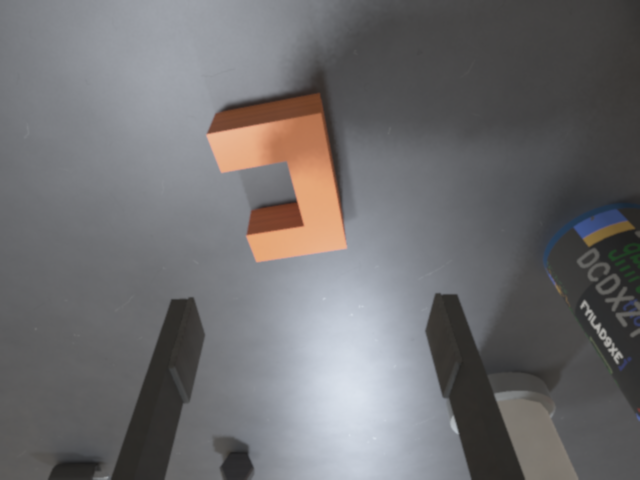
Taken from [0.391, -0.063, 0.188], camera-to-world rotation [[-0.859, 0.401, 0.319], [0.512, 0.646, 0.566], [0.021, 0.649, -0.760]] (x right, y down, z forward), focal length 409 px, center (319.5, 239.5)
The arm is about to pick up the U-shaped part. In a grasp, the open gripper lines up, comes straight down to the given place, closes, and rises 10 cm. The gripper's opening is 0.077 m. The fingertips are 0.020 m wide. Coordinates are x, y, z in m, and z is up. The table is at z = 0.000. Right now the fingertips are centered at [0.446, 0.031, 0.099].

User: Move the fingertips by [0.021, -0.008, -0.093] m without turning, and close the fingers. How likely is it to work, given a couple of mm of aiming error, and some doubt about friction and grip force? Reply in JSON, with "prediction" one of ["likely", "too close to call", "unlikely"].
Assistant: {"prediction": "likely"}

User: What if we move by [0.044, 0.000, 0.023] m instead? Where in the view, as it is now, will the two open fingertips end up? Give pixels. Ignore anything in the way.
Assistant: [83, 416] and [319, 411]

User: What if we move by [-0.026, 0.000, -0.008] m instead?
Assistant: [266, 269] and [498, 265]

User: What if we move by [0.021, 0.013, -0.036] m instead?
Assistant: [201, 283] and [376, 280]

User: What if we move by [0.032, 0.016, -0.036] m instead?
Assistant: [186, 296] and [357, 294]
